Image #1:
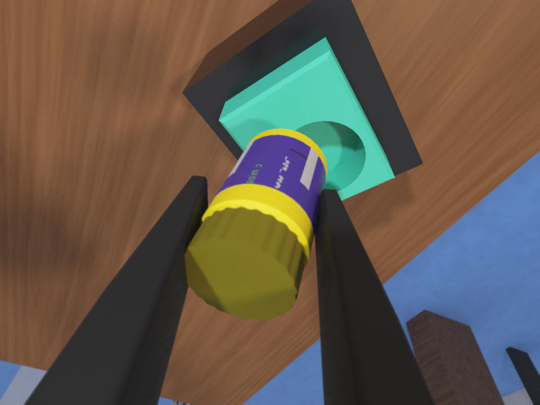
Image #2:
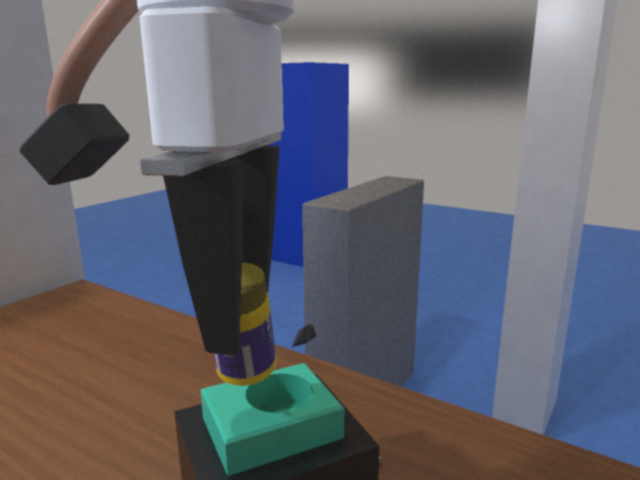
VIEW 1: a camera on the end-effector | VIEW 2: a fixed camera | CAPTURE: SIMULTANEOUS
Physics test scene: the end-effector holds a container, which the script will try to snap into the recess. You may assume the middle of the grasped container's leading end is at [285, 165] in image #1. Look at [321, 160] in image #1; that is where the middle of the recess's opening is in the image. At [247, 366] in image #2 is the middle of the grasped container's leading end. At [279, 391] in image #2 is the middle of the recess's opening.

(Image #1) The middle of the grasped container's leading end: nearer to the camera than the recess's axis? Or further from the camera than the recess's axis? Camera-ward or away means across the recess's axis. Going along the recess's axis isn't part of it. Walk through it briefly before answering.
Image #1: leading end at [285, 165], recess at [321, 160]
Image #2: leading end at [247, 366], recess at [279, 391]
Let g be the gap along the axis, d the offset away from image #1's camera, and s the offset to the right in image #1
s ≈ -15.6 mm
In image #1 it looks -0.2 mm out along the axis: 0.54 g + 0.84 d + 0.07 s = -0.2
In image #2 it looks 14.6 mm out along the axis: 0.83 g - 0.06 d + 0.55 s = 14.6
Solving: g = 26.8 mm, d = -16.1 mm
So: Nearer

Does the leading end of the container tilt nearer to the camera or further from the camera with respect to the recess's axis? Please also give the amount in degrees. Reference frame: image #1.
2 degrees further

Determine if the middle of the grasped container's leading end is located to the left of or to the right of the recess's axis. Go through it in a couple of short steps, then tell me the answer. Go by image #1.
Leading end at [285, 165], recess at [321, 160]
Gap along the axis ≈ 26.6 mm
Pushed straight in, it lands at [286, 133]
Its miss has a component of 33.7 px to the left
Scale that way ≈ 2.16 px/mm
Offset = 33.7 / 2.16 = 15.6 mm
So: Left

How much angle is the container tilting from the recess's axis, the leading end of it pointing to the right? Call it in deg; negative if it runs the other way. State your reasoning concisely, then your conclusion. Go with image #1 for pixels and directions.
Leading end at [285, 165]
50 mm back along its center line: [247, 258]
If it were straight, that would be at [283, 264]
The difference has a component of 34.9 px to the left
At about 3.55 px/mm, that's 34.9 / 3.55 = 9.8 mm
Its rear end leans asin(9.8 / 50) = 11° that way, so its leading end points to the right
So: +11
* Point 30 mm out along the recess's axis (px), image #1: [326, 200]
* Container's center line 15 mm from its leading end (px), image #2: [243, 346]
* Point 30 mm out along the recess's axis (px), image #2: [277, 347]
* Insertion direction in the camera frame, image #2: [0.01, 0.95, 0.30]
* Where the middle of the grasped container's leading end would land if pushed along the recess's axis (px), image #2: [249, 407]

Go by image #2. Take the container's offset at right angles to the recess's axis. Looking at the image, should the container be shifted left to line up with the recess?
No

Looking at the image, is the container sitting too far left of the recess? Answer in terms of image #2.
Yes
